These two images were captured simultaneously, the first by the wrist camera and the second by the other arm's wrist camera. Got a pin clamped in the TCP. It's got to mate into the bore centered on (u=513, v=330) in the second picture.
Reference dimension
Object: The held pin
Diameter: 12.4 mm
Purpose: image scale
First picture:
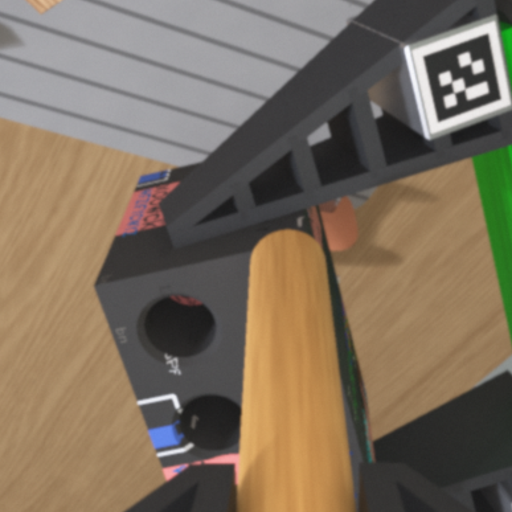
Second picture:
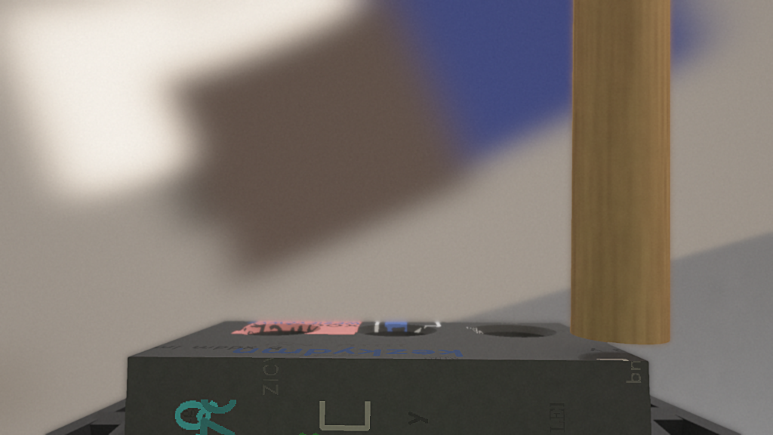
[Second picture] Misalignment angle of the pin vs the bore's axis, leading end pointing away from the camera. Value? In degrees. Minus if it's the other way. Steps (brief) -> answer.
Leading end at [618, 335]
30 mm back along its center line: [619, 117]
If it were straight, that would be at [612, 118]
The difference has a component of 1.1 px closer to the camera
At about 2.02 px/mm, that's 1.1 / 2.02 = 0.5 mm
Its tail end leans asin(0.5 / 30) = 1° that way, so its leading end points farther from the camera
=> 1
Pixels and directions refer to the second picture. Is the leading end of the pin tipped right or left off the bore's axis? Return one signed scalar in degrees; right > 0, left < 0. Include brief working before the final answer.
Leading end at [618, 335]
30 mm back along its center line: [619, 117]
If it were straight, that would be at [612, 118]
The difference has a component of 6.4 px right
At about 7.88 px/mm, that's 6.4 / 7.88 = 0.8 mm
Its tail end leans asin(0.8 / 30) = 2° that way, so its leading end points left
=> -2
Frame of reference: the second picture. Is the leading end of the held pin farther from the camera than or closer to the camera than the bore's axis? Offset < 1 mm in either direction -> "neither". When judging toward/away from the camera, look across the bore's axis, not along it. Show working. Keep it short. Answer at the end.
The second picture: leading end at [618, 335], bore at [513, 330]
The first picture: leading end at [288, 264], bore at [179, 330]
Let g be the gap along the axis, d the offset away from the second picture's camera, and s the offset to the right in the second picture
s ≈ 15.4 mm
In the second picture it looks -0.2 mm out along the axis: 0.99 g + 0.14 d - 0.01 s = -0.2
In the first picture it looks 15.0 mm across the axis (right is positive): -0.98 d - 0.18 s = 15.0
Solving: g = 2.5 mm, d = -18.1 mm
=> Closer
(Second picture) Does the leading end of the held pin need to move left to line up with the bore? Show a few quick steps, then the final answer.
Leading end at [618, 335], bore at [513, 330]
Gap along the axis ≈ 2.6 mm
Pushed straight in, it lands at [618, 355]
Its miss has a component of 103.5 px right
Scale that way ≈ 6.7 px/mm
Offset = 103.5 / 6.7 = 15.4 mm
=> Yes
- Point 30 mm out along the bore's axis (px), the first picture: [154, 443]
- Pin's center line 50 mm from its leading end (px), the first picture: [294, 462]
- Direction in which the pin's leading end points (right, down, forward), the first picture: [-0.01, -0.36, 0.93]
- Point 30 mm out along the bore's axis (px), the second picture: [510, 165]
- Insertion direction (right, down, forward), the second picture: [0.00, 1.00, -0.06]
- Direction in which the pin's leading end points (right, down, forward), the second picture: [-0.02, 1.00, -0.04]
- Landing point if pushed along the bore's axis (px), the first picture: [288, 256]
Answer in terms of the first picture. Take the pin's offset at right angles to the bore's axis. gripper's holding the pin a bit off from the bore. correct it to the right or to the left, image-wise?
to the left
